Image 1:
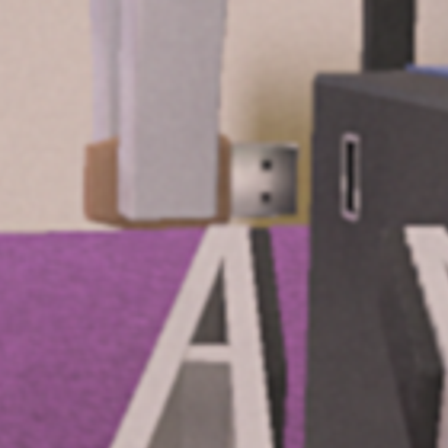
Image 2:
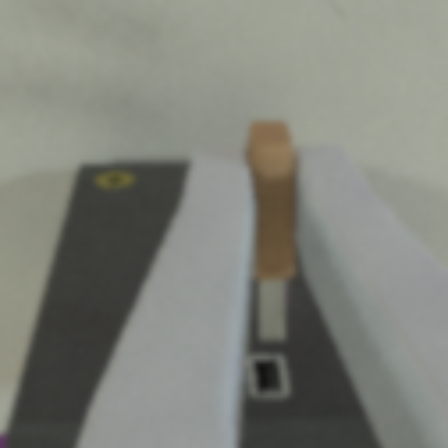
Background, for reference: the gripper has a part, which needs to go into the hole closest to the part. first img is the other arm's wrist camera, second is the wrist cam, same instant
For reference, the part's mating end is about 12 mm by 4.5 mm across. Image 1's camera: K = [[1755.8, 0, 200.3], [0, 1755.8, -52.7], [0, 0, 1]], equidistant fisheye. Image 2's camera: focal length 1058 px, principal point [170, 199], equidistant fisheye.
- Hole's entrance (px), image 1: [350, 176]
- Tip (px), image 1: [293, 178]
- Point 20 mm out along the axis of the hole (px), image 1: [238, 180]
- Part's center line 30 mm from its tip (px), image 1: [119, 182]
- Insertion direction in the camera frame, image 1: [0.95, 0.02, 0.30]
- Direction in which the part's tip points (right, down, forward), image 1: [0.95, 0.02, 0.30]
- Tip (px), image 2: [269, 324]
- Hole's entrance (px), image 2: [267, 375]
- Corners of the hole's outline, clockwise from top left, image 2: [251, 358], [278, 358], [284, 393], [255, 394]
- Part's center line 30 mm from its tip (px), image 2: [270, 161]
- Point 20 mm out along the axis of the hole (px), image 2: [269, 274]
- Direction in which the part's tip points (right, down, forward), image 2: [0.03, 0.93, 0.36]
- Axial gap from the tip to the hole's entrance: 1.03 cm
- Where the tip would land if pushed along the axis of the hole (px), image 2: [268, 375]
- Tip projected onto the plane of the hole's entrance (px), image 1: [350, 176]
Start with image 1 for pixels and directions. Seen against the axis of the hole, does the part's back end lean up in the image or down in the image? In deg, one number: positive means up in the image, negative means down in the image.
0
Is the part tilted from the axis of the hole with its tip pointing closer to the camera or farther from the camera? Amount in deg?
0°
